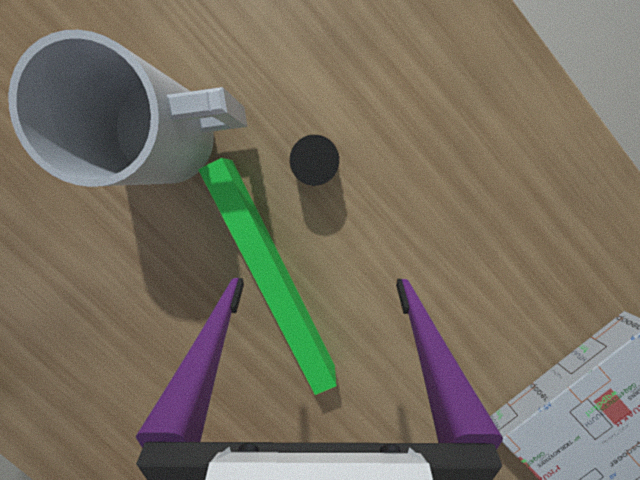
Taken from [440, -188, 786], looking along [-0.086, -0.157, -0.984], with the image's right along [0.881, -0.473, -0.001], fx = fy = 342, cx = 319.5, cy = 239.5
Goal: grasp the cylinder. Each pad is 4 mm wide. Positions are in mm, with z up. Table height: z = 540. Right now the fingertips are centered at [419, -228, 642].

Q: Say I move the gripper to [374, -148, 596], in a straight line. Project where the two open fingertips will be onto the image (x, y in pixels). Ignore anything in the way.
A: [117, 170] and [239, 170]

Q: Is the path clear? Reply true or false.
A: false
